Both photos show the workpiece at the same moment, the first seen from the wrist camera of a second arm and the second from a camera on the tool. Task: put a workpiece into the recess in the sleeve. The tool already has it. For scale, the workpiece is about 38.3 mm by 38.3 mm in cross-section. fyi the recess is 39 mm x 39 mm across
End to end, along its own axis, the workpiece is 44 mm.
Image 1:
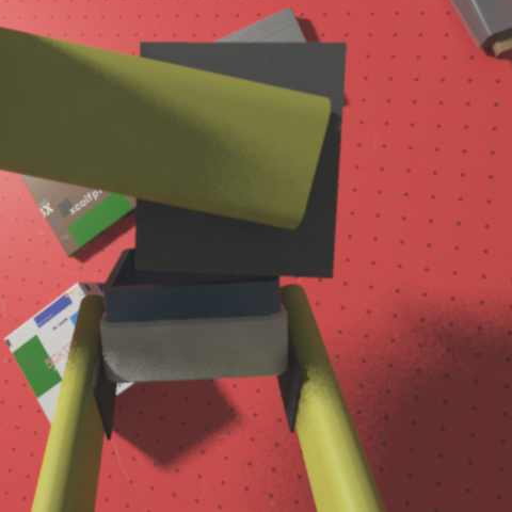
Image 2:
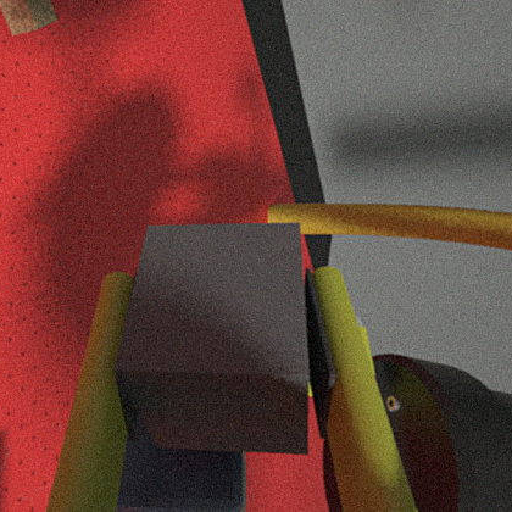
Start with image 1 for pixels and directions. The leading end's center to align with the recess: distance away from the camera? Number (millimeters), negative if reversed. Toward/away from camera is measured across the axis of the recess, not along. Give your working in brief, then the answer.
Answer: Image 1: leading end at (226, 259), recess at (189, 261)
Image 2: leading end at (235, 377), recess at (163, 415)
Let g be the gap along the axis, d the offset away from image 1's camera, and s the offset to the right in image 1
s ≈ 9.8 mm
In image 1 it looks 0.1 mm out along the axis: 0.97 g + 0.26 d - 0.01 s = 0.1
In image 2 it looks 22.2 mm across the axis (right is positive): -0.89 d + 0.46 s = 22.2
Solving: g = 5.5 mm, d = -19.9 mm
So: 19.9
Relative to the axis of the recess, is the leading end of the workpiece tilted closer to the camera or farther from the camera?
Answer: closer
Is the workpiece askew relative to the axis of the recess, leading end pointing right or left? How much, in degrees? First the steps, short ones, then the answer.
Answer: Leading end at (226, 259)
30 mm back along its center line: (232, 131)
If it were straight, that would be at (221, 130)
The difference has a component of 11.6 px right
At about 4.39 px/mm, that's 11.6 / 4.39 = 2.6 mm
Its rear end leans asin(2.6 / 30) = 5° that way, so its leading end points left
So: left, 5°
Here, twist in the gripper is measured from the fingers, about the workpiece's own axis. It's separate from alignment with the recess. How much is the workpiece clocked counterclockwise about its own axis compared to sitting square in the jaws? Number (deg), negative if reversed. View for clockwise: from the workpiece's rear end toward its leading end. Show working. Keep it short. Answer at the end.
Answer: Across its leading end, its midline runs from (147, 255) to (309, 262)
Square in the fingers, that would run from (146, 256) to (306, 261)
So it's rolled about 5° clockwise
So: -5
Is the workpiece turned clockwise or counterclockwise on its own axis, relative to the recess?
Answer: clockwise
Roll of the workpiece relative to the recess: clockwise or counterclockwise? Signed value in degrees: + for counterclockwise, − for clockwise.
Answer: -3
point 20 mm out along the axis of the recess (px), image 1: (185, 192)
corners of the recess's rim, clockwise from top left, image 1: (130, 249), (247, 242), (271, 278), (111, 286)
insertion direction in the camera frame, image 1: [0.07, 0.98, 0.17]
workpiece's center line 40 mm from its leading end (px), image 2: (218, 298)
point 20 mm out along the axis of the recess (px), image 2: (154, 392)
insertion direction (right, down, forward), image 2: [0.04, 0.65, 0.76]
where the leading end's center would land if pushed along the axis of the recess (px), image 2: (235, 384)
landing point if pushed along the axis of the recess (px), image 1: (227, 281)
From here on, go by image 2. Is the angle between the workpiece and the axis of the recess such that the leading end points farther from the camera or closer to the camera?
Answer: closer
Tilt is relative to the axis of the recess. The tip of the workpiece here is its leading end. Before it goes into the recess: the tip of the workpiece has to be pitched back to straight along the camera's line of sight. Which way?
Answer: Away from the lens
